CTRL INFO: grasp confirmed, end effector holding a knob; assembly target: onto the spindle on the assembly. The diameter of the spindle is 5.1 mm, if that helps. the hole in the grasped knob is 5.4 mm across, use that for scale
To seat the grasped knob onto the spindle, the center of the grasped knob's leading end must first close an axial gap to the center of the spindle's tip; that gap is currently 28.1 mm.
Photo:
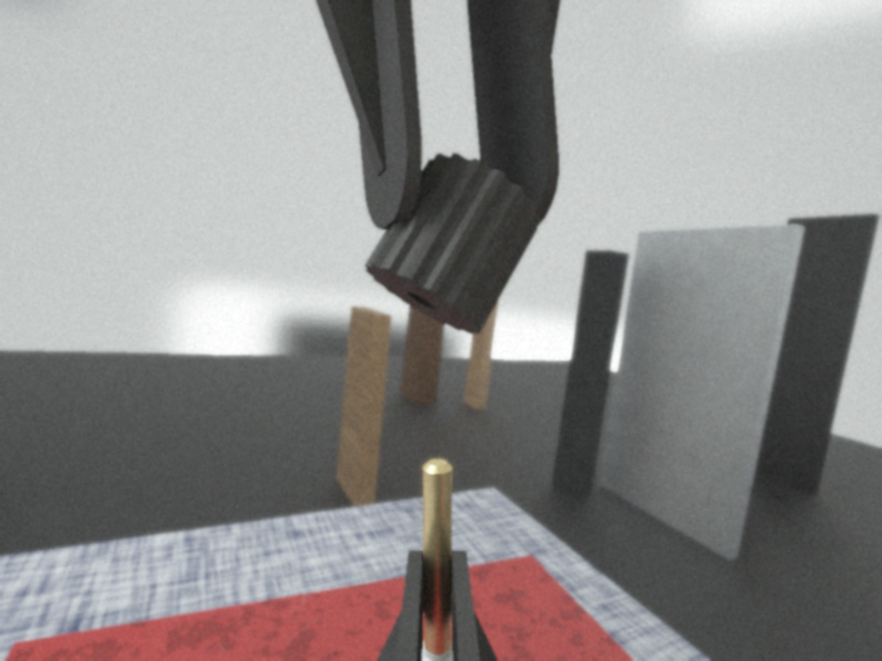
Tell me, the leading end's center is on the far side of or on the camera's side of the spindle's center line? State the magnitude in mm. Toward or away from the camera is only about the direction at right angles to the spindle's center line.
3 mm to the camera's side
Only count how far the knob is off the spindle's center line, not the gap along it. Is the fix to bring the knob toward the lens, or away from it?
Away from the lens, 3 mm.
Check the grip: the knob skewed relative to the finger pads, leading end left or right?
Left
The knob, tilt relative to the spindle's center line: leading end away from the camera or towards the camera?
Towards
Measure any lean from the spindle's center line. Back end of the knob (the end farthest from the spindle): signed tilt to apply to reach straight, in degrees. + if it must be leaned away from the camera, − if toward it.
-15°
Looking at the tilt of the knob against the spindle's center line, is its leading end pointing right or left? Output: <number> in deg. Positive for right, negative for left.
-30
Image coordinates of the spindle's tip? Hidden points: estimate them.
(437,462)
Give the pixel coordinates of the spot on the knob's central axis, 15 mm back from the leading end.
(467,223)
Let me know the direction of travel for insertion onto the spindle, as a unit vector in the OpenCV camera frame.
[0.00, 0.99, 0.13]
